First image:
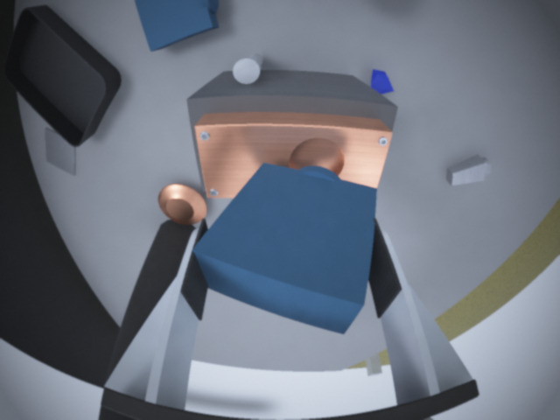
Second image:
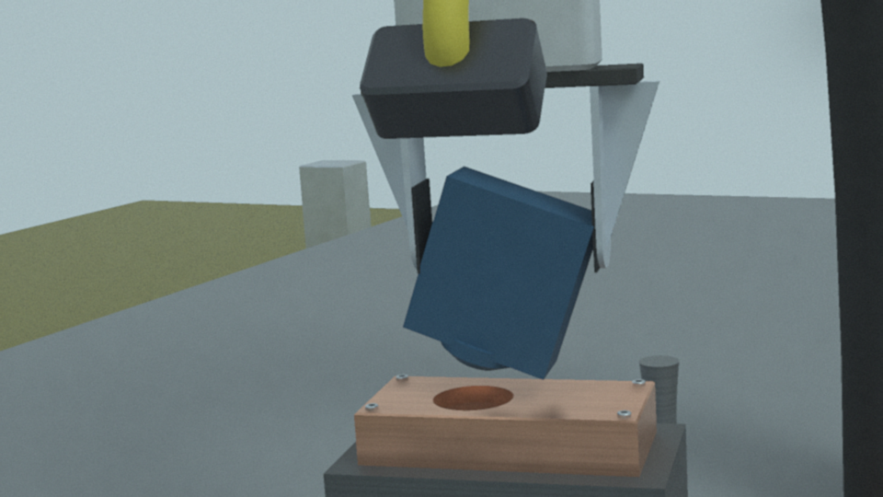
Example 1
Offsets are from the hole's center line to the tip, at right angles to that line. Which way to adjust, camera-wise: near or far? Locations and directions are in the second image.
Near.
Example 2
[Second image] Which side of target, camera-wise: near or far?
Far.
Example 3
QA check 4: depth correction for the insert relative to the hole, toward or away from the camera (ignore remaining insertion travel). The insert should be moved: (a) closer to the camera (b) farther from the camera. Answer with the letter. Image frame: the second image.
a
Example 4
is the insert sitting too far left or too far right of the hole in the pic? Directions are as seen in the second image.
too far right
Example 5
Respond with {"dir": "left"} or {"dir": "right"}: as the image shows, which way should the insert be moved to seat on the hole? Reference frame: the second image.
{"dir": "left"}
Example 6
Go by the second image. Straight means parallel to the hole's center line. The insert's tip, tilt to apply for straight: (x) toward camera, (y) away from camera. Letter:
x
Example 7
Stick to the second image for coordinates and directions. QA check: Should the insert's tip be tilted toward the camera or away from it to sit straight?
The tip should be tilted 6° toward the camera.
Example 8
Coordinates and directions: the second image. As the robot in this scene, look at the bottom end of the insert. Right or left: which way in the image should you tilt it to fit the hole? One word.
right
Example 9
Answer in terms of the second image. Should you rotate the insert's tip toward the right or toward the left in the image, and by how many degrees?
Toward the right, 19°
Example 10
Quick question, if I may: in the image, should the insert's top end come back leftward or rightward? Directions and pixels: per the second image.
It should come back 19° leftward.
